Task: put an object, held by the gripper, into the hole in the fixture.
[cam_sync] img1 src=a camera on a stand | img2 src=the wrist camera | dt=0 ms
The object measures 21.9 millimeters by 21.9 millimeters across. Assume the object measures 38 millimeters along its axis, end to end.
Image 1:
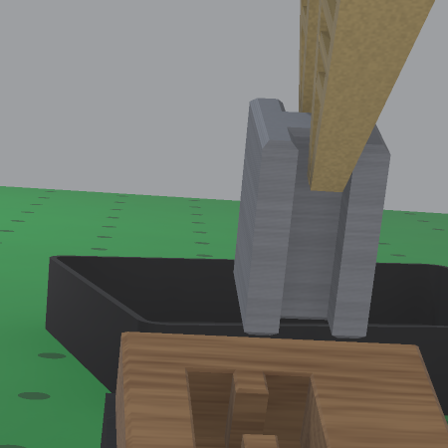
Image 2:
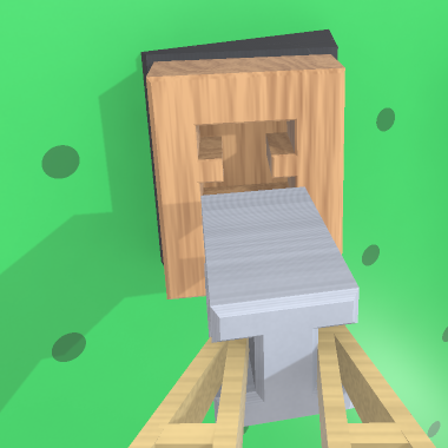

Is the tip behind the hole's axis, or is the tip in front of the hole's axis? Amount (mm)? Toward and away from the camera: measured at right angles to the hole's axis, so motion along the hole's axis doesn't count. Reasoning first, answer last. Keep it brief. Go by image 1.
Image 1: tip at (296, 308), hole at (256, 411)
Image 2: tip at (253, 235), hole at (247, 169)
Let g be the gap along the axis, d the offset away from image 1's camera, and s the offset to the right in image 1
s ≈ 4.6 mm
In image 1 it looks 19.6 mm out along the axis: 0.79 g + 0.61 d - 0.01 s = 19.6
In image 2 it looks -0.5 mm across the axis (right is positive): 0.96 d - 0.3 s = -0.5
Solving: g = 24.2 mm, d = 0.9 mm
Answer: behind, 0.9 mm
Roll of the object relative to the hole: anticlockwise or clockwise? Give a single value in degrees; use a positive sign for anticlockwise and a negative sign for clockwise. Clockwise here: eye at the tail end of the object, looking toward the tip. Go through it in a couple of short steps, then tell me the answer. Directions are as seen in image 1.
Across its tip, its midline runs from (244, 306) to (348, 310)
Matched to the hole, that would run from (244, 307) to (348, 310)
So it's rolled about 1° clockwise
Answer: -1
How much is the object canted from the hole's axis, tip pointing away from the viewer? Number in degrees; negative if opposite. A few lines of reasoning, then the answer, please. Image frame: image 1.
If it were straight, the object would be seen about 57° from end-on
It's seen about 61° from end-on
Its tail end leans 61 - 57 = 4° away from the viewer, so its tip points toward the viewer
Answer: -4
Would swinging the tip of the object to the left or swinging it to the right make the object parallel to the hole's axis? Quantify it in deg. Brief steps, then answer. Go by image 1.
Tip at (296, 308)
20 mm back along its center line: (307, 212)
If it were straight, that would be at (311, 215)
The difference has a component of 3.9 px to the left
At about 5.58 px/mm, that's 3.9 / 5.58 = 0.7 mm
Its tail end leans asin(0.7 / 20) = 2° that way, so its tip points to the right
Answer: left, 2°
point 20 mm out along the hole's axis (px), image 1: (269, 325)
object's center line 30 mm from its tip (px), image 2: (278, 329)
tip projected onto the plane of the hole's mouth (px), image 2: (247, 185)
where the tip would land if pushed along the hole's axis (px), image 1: (280, 412)
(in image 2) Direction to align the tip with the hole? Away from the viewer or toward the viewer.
toward
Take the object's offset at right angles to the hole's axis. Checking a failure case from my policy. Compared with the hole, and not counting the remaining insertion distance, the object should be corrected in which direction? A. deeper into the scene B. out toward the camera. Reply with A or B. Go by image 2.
B
